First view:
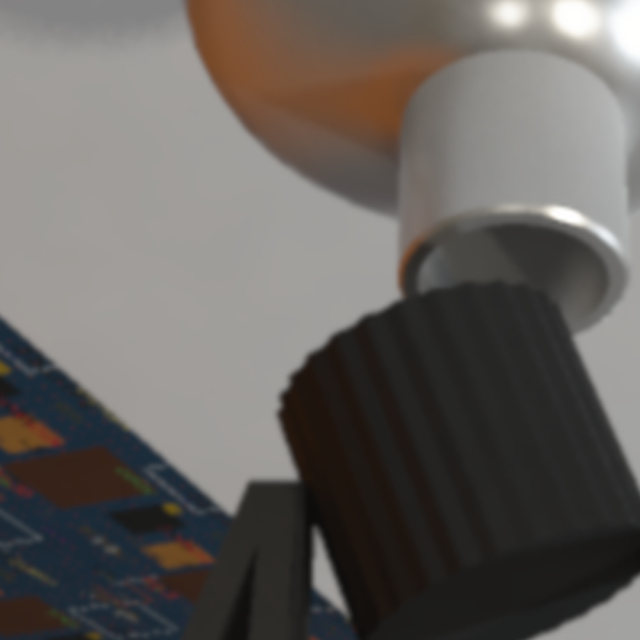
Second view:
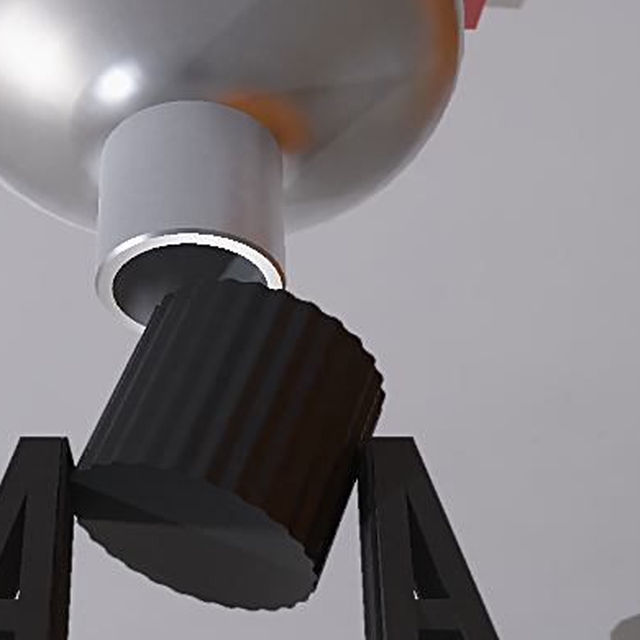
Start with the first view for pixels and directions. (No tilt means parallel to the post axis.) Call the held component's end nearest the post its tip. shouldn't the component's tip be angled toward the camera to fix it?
no
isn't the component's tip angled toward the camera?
yes
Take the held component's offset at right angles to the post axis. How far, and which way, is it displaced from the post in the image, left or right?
7.6 mm left
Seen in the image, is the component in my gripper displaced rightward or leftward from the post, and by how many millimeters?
Leftward, 7.6 mm
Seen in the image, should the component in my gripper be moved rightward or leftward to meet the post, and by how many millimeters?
Rightward, 7.6 mm
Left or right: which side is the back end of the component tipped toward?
Right
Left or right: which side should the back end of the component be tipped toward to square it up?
Left
